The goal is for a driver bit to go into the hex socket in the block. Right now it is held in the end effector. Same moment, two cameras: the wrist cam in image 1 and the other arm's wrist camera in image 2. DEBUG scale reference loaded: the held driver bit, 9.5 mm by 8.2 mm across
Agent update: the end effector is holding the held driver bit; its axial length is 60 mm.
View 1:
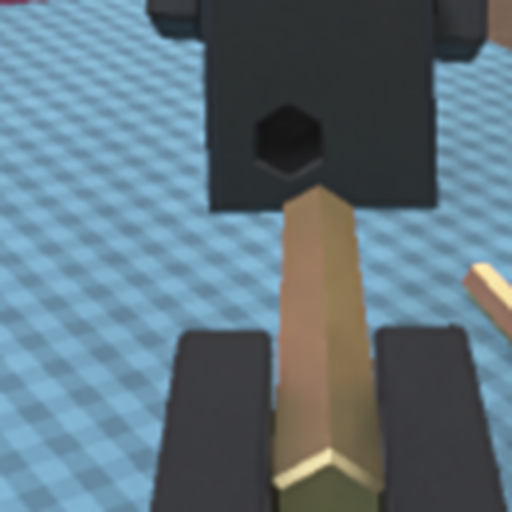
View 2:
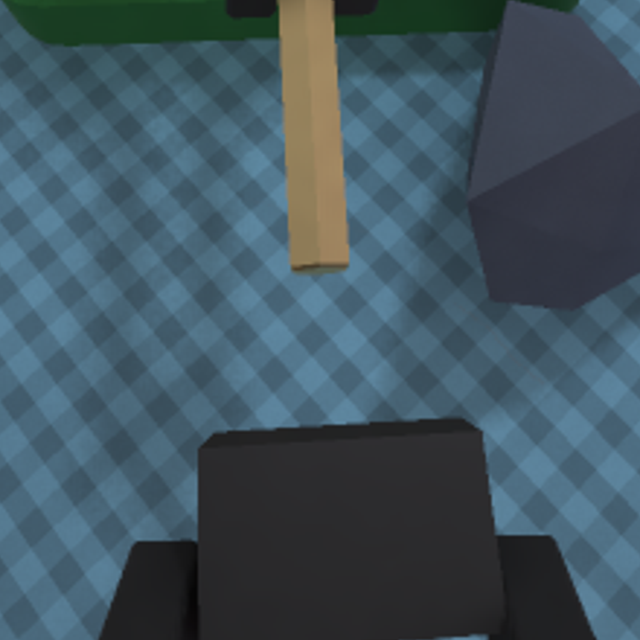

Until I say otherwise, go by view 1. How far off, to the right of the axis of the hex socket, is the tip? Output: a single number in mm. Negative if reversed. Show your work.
Tip at (318, 226), hex socket at (288, 142)
Gap along the axis ≈ 22.9 mm
Pushed straight in, it lands at (315, 137)
Its miss has a component of 27.1 px to the right
Scale that way ≈ 7.51 px/mm
Offset = 27.1 / 7.51 = 3.6 mm
Answer: +3.6

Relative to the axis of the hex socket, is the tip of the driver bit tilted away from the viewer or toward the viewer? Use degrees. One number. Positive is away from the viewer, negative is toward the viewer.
+9
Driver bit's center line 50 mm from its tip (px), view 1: (325, 451)
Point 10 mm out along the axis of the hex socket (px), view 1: (287, 178)
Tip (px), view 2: (320, 271)
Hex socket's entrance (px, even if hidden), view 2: (359, 446)
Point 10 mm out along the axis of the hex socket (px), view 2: (352, 366)
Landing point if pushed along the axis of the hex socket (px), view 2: (331, 447)
